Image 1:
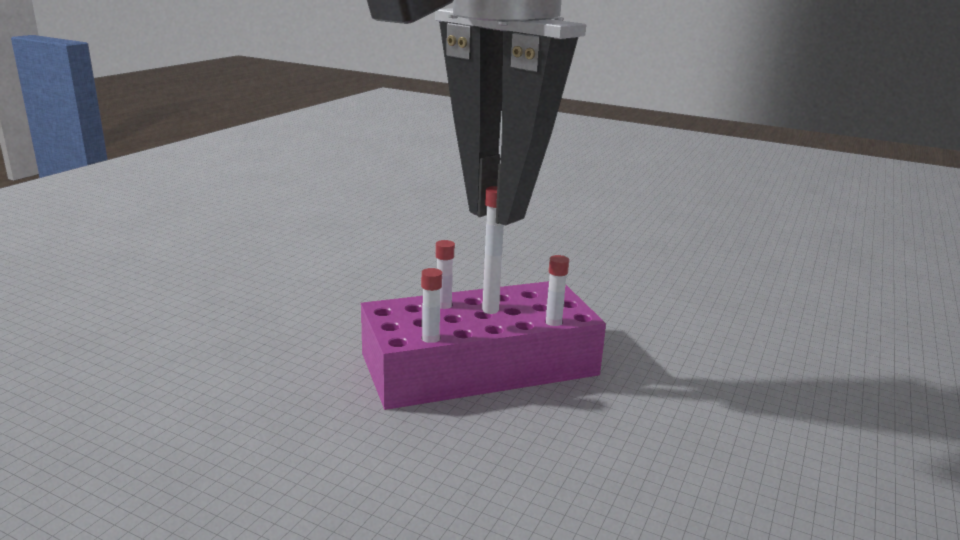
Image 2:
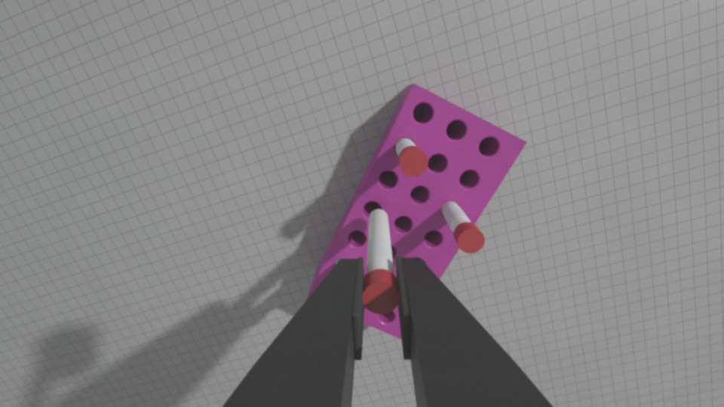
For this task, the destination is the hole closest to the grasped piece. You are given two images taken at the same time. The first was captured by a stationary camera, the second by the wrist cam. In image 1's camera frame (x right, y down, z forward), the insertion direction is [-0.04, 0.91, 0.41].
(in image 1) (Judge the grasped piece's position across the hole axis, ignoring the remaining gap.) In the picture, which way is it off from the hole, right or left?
left

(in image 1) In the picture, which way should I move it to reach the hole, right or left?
right

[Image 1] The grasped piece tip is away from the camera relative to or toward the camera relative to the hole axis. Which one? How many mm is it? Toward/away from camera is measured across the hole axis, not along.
Away, 2.3 mm
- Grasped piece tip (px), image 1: x=490, y=310
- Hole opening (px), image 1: x=494, y=329
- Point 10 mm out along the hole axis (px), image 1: x=494, y=314
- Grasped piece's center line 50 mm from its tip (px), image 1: x=494, y=233
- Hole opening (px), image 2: x=372, y=210
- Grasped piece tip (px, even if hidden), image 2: x=378, y=217
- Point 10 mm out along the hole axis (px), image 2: x=372, y=216
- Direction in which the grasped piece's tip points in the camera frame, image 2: [0.04, -0.30, 0.95]
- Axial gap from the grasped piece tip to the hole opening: 11.7 mm
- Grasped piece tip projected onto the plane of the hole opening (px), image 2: x=378, y=210
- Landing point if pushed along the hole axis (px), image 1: x=489, y=327
